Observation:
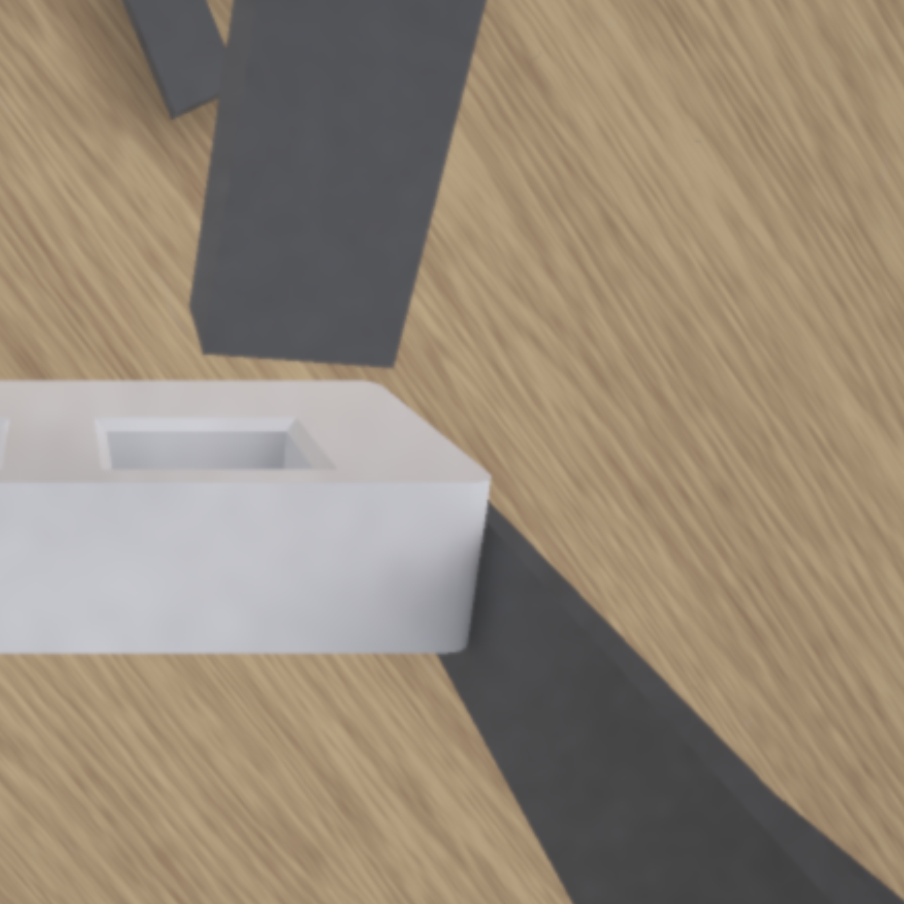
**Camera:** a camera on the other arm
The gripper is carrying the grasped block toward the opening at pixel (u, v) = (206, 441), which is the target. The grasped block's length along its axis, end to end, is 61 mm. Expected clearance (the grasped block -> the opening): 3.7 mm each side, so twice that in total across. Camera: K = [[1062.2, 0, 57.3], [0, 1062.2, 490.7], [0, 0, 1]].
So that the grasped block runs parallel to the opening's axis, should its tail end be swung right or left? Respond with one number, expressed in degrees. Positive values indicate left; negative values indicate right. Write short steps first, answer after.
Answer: Tip at (286, 336)
20 mm back along its center line: (338, 68)
If it were straight, that would be at (305, 65)
The difference has a component of 30.5 px right
At about 14.31 px/mm, that's 30.5 / 14.31 = 2.1 mm
Its tail end leans asin(2.1 / 20) = 6° that way, so its tip points left
Answer: +6
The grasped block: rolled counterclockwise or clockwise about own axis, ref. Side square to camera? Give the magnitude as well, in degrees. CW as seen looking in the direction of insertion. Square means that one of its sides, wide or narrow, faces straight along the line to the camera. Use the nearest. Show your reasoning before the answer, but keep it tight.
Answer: Across its tip, its midline runs from (195, 329) to (376, 342)
Square to the camera, that would run from (195, 321) to (379, 351)
So it's rolled about 14° counterclockwise
Answer: 14 degrees counterclockwise
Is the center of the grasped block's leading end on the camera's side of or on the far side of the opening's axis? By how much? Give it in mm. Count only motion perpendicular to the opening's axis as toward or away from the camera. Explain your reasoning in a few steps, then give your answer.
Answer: Tip at (286, 336), opening at (206, 441)
Gap along the axis ≈ 18.0 mm
Pushed straight in, it lands at (271, 546)
Its miss has a component of 99.5 px towards the camera
Scale that way ≈ 3.24 px/mm
Offset = 99.5 / 3.24 = 30.7 mm
Answer: 30.7 mm to the camera's side
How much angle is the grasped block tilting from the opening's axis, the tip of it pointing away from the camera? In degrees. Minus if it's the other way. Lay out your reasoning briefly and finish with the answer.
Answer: If it were straight, the grasped block would be seen about 79° from end-on
It's seen about 70° from end-on
Its tail end leans 79 - 70 = 9° towards the camera, so its tip points away from the camera
Answer: +9
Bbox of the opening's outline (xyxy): [106, 420, 321, 465]
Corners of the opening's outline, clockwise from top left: (106, 420), (287, 420), (321, 465), (113, 465)
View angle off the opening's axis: 74 degrees
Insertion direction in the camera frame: [0.00, 0.94, 0.33]
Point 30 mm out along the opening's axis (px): (219, 163)
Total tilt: 11 degrees
